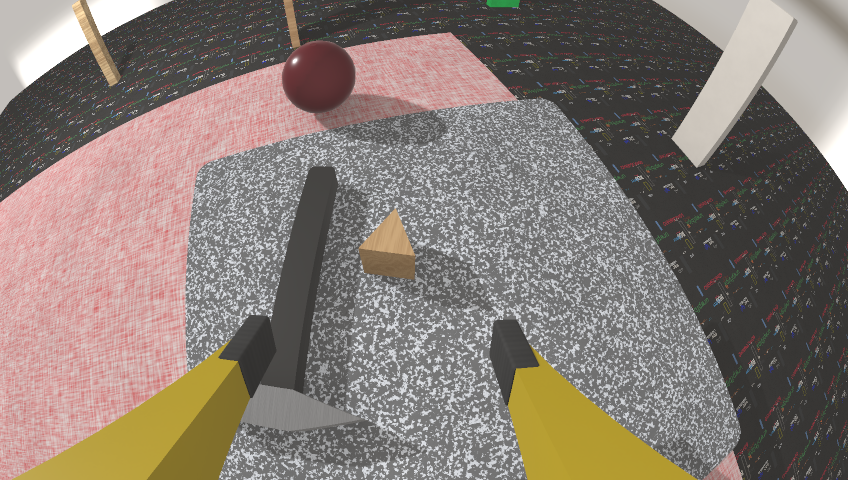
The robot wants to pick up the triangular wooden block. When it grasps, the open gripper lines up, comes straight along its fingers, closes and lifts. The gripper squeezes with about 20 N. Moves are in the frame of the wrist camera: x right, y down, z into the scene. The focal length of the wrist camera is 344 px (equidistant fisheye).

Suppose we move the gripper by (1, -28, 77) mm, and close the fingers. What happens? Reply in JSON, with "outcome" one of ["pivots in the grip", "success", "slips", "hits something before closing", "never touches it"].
{"outcome": "success"}
